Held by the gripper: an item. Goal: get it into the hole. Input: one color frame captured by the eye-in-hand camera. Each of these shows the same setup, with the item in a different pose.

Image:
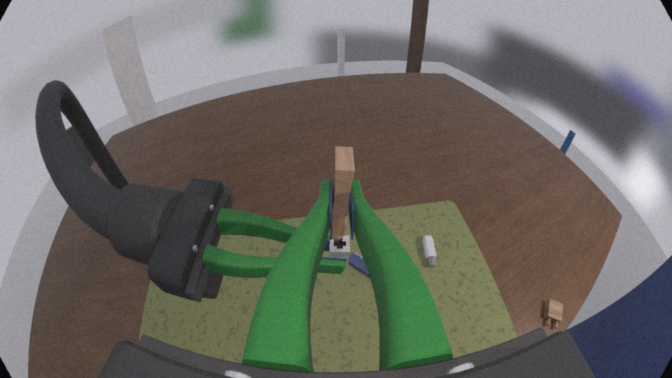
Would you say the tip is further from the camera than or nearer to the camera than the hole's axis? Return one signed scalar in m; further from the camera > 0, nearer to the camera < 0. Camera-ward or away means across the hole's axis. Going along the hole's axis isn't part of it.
+0.0002
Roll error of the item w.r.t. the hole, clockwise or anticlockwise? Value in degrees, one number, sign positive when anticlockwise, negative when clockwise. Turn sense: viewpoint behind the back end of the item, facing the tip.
+1
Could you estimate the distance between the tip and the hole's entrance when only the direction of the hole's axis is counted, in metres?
0.0070 m

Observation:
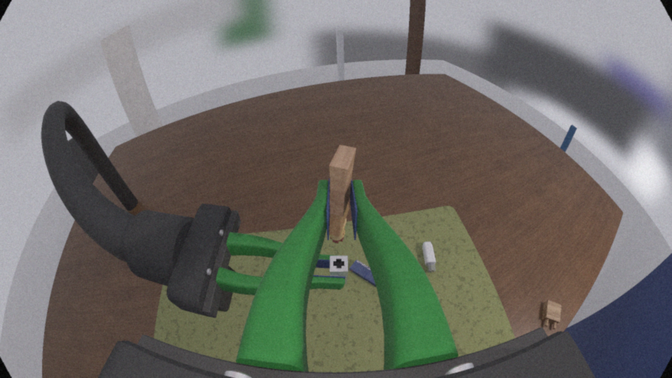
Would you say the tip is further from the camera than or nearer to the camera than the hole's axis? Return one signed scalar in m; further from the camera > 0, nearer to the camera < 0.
+0.0022
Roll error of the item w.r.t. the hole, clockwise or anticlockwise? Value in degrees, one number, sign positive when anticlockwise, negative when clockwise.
-16
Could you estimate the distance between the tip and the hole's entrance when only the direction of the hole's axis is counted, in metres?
0.0291 m

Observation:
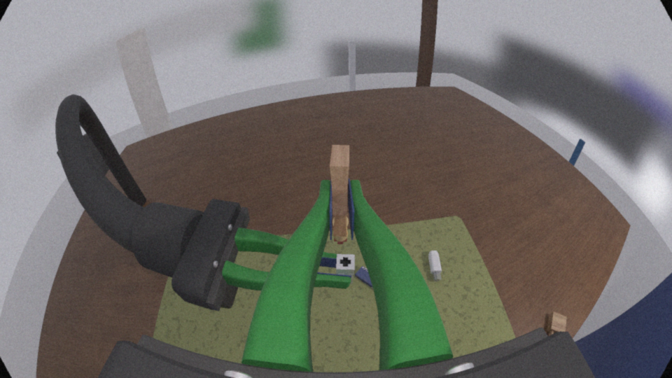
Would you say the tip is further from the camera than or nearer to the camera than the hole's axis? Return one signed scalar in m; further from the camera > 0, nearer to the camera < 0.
-0.0018
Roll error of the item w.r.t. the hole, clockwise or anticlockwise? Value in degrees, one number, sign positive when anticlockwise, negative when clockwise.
0
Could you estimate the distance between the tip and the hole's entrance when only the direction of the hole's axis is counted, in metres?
0.0293 m

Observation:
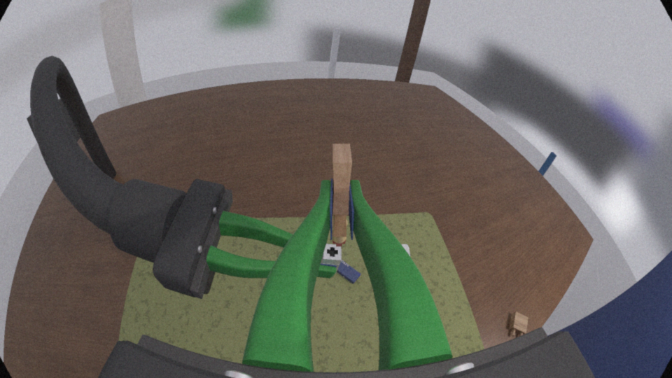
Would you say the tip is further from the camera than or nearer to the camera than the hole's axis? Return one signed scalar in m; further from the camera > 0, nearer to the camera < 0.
-0.0086
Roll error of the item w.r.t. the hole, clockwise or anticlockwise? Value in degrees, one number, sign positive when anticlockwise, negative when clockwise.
0
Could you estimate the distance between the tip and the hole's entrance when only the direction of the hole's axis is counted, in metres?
0.0278 m

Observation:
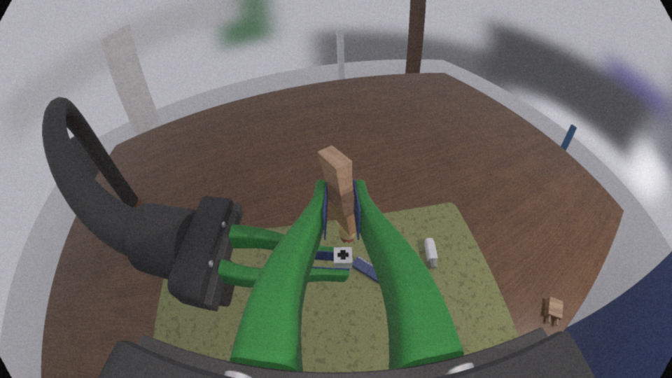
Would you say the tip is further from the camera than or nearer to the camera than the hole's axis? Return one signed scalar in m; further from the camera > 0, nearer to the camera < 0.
-0.0020
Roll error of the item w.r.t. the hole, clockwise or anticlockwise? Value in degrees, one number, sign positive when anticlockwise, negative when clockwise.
+32
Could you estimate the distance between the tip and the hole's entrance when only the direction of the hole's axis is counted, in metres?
0.0243 m

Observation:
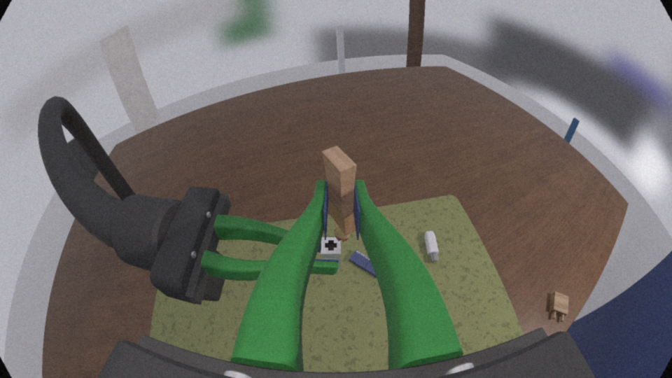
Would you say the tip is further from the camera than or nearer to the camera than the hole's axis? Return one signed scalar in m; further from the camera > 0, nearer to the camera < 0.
-0.0005
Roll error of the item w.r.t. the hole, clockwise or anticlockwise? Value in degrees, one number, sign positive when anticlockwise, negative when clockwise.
+30
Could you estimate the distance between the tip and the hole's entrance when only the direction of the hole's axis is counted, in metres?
0.0104 m

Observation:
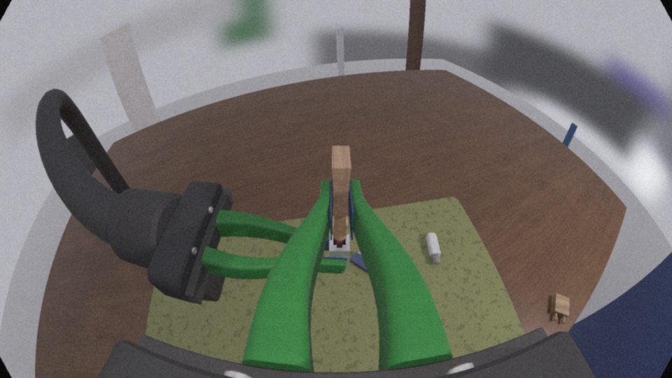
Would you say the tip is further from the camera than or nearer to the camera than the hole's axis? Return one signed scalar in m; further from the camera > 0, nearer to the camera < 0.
0.0000
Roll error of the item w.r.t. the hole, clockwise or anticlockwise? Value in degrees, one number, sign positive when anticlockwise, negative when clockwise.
0
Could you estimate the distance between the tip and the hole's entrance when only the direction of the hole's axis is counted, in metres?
0.0048 m

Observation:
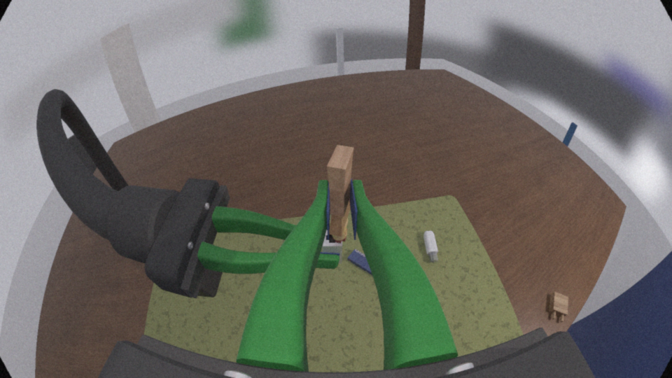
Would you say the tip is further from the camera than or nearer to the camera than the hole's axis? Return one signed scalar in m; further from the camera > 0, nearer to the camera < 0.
-0.0035
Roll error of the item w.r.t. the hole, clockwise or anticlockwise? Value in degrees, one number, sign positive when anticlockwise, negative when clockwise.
-15
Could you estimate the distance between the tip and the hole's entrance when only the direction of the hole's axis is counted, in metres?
0.0046 m
